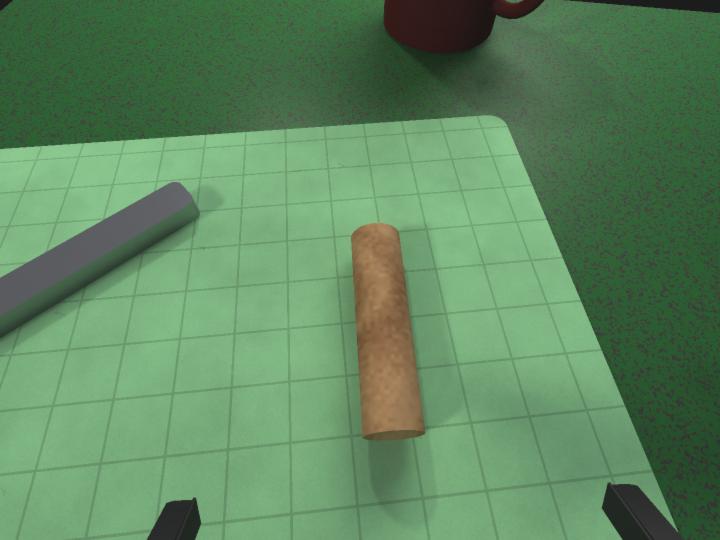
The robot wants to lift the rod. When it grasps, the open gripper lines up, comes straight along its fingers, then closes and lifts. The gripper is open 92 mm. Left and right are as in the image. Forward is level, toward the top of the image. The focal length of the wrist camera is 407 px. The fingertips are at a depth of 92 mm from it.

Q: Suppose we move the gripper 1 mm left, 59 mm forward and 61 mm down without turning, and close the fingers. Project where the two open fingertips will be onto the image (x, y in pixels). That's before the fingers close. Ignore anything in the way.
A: (271, 348) and (486, 342)

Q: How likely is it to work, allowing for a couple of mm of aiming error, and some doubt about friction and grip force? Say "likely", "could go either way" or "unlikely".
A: likely

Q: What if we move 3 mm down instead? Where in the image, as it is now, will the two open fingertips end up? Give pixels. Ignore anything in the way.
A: (202, 510) and (598, 495)
